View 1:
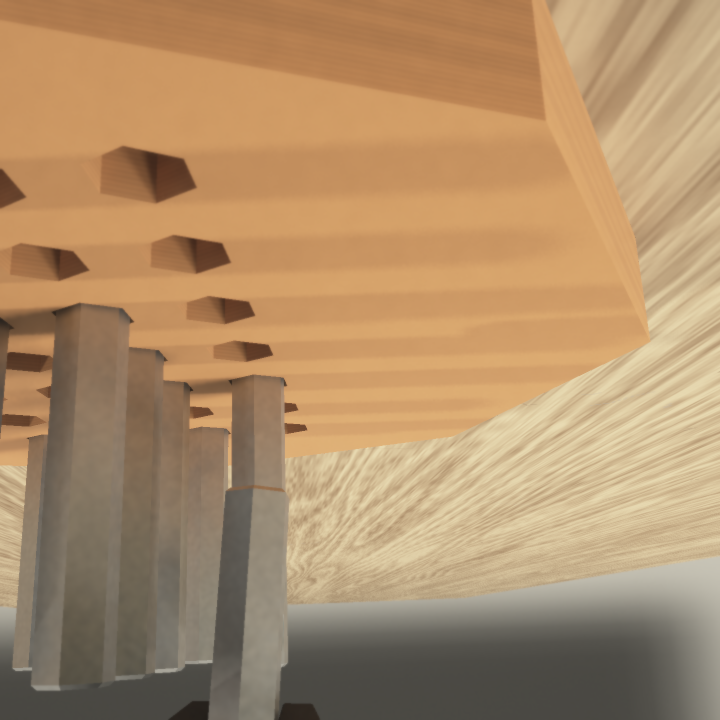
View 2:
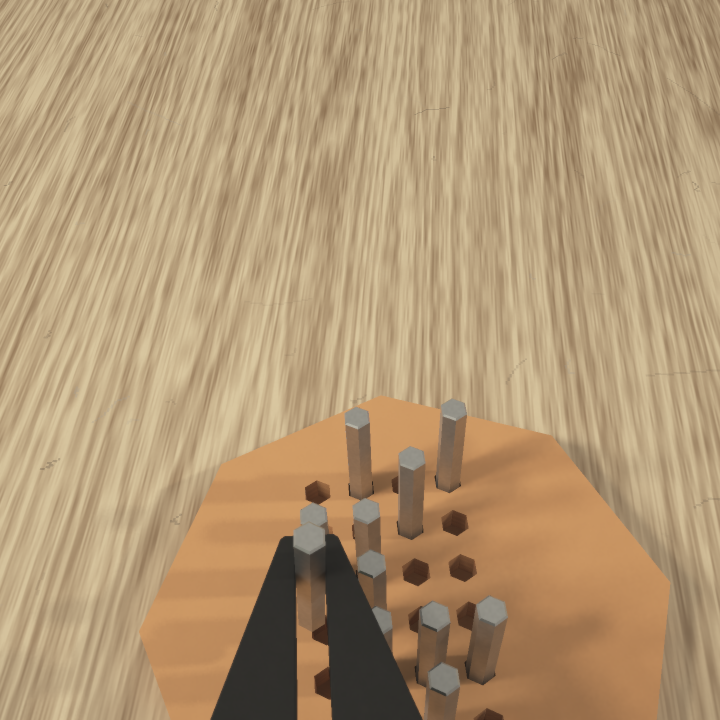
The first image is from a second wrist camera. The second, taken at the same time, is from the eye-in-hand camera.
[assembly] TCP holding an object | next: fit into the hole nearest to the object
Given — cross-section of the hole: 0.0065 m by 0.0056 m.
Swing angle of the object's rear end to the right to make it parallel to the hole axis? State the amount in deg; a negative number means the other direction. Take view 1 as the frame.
4

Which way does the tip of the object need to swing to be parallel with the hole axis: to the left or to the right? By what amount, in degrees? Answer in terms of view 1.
4° left

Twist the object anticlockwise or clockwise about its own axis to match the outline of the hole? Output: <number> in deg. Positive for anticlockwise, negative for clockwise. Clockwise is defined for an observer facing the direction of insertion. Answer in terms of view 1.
1

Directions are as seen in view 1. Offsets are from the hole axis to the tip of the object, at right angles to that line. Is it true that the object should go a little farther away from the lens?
Yes

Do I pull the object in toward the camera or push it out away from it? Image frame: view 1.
Push it out away from the camera, 3.2 mm.
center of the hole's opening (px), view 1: (240, 351)
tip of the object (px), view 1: (258, 490)
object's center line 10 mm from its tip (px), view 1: (250, 615)
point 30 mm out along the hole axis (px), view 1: (240, 702)
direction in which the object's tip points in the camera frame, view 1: [0.02, -0.94, 0.34]
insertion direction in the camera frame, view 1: [-0.04, -0.95, 0.29]
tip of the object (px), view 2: (311, 617)
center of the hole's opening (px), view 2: (325, 629)
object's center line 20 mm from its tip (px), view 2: (310, 574)
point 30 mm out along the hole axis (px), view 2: (315, 562)
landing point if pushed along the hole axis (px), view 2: (316, 644)
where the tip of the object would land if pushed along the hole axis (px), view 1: (257, 340)

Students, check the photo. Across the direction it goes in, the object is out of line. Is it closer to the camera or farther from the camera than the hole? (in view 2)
Closer

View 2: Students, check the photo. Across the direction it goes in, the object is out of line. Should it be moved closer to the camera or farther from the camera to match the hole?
Farther
